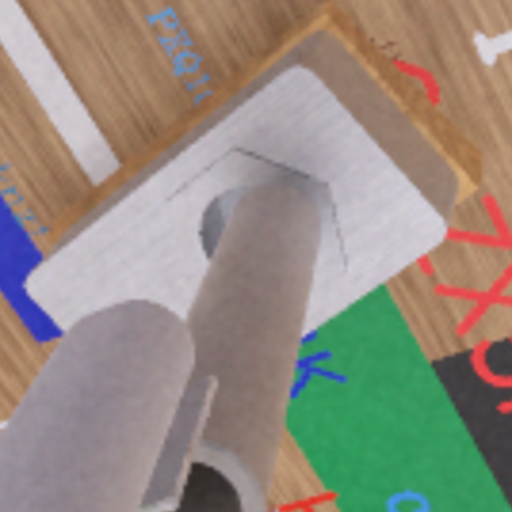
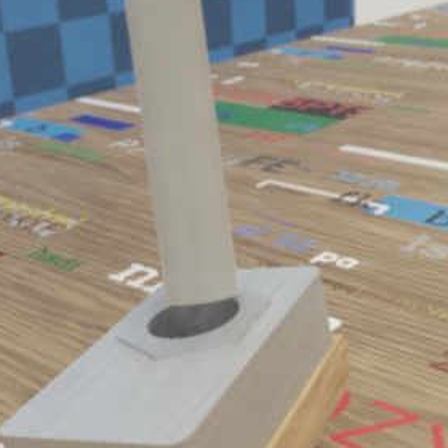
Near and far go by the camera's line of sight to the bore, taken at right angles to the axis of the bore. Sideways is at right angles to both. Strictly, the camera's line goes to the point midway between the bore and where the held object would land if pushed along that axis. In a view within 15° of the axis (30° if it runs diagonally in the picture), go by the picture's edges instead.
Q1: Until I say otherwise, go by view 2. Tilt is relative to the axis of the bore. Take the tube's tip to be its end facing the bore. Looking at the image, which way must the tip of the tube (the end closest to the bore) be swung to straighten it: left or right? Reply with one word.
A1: right

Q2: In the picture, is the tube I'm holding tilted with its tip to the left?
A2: Yes

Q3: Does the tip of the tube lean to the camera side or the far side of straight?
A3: It leans to the camera side, by 13°.

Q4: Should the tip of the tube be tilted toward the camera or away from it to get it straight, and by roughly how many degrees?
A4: Away from the camera, 13°

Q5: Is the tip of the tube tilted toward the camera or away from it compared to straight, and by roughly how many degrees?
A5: Toward the camera, 13°

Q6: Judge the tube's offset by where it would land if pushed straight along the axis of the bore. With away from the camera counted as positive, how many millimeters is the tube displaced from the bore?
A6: 4.7 mm

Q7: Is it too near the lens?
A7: No

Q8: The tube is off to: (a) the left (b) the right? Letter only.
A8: b
